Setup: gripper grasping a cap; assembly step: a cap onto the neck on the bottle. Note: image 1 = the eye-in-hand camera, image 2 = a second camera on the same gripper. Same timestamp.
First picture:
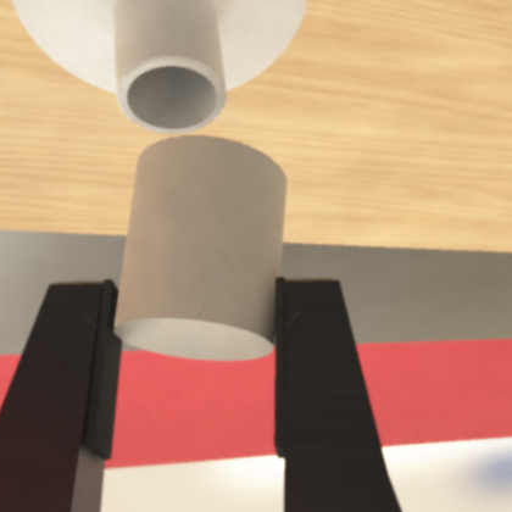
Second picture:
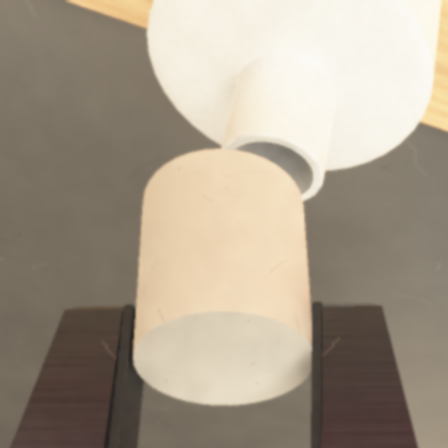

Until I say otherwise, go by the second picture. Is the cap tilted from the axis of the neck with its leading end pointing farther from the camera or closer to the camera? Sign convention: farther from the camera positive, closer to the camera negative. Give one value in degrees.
9

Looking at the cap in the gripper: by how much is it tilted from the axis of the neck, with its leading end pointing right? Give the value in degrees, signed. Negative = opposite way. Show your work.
Leading end at (224, 208)
20 mm back along its center line: (225, 357)
If it were straight, that would be at (189, 366)
The difference has a component of 33.9 px right
At about 9.95 px/mm, that's 33.9 / 9.95 = 3.4 mm
Its rear end leans asin(3.4 / 20) = 10° that way, so its leading end points left
So: -10

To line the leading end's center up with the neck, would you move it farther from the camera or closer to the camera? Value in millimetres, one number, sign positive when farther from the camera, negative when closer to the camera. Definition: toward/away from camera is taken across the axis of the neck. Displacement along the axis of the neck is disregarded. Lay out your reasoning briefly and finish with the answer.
The second picture: leading end at (224, 208), neck at (270, 172)
The first picture: leading end at (213, 175), neck at (172, 99)
Let g be the gap along the axis, d the offset away from the second picture's camera, and s the offset to the right in the second picture
s ≈ -4.4 mm
In the second picture it looks 5.0 mm out along the axis: 0.78 g + 0.62 d + 0.02 s = 5.0
In the first picture it looks 8.6 mm out along the axis: 0.75 g - 0.65 d - 0.08 s = 8.6
Solving: g = 8.7 mm, d = -2.7 mm
So: 2.7
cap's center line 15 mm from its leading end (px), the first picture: (200, 294)
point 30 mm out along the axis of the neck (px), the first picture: (192, 332)
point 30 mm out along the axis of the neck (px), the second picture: (226, 396)
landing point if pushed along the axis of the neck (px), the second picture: (237, 148)
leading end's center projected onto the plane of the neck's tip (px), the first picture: (207, 116)

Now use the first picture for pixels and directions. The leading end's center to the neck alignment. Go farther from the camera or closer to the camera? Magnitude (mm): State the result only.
3.3 mm closer
